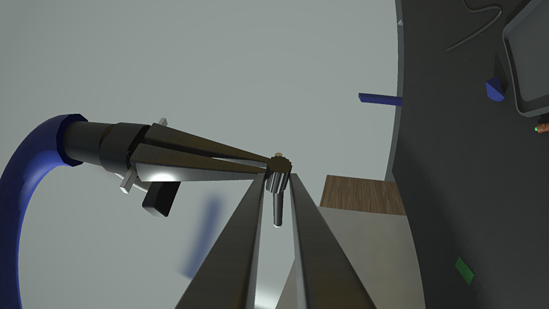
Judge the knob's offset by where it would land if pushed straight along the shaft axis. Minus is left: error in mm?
-2.6 mm

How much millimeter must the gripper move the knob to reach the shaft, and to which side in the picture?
2.6 mm to the right

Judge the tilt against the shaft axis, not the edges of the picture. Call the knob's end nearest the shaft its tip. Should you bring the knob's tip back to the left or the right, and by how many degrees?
The right, 9°

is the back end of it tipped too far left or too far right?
right

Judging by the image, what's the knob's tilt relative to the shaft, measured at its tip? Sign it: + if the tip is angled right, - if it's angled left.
-9°

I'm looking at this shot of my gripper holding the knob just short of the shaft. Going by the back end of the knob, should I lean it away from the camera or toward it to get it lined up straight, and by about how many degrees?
Toward the camera, 6°

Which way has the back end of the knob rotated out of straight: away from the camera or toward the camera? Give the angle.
Away from the camera, 6°

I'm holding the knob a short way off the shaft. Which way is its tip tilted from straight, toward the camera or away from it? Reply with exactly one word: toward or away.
toward

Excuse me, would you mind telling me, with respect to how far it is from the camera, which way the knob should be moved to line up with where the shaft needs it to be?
Farther from the camera
